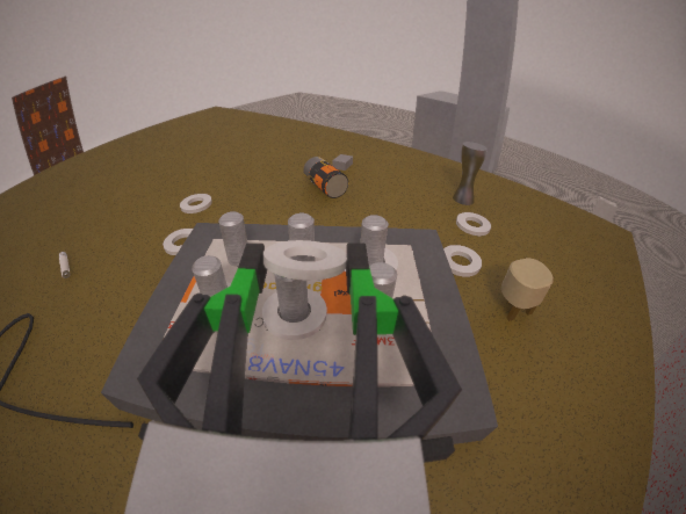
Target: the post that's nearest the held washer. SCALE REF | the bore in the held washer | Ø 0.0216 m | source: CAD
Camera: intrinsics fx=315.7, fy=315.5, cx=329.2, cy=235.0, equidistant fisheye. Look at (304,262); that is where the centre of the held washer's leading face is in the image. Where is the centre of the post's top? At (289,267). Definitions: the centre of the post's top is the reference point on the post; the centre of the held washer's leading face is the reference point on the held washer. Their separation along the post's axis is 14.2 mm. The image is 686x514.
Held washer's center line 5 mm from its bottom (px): (305,253)
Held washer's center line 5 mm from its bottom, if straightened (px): (304,255)
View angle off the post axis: 49°
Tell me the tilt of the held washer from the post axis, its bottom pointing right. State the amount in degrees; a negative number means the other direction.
-7
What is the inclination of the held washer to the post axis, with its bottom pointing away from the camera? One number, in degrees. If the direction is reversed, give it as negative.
-18
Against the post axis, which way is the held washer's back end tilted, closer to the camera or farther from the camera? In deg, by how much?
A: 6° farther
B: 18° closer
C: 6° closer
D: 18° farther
D
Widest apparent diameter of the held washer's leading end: 82 px
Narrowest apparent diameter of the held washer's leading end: 31 px
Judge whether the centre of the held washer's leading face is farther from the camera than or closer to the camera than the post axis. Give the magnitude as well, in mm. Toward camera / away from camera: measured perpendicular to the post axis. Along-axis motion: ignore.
Closer, 13.8 mm
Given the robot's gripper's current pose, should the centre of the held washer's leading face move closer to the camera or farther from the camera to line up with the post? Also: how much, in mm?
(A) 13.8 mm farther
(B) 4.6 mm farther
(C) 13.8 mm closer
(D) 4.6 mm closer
A
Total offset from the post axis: 16.1 mm
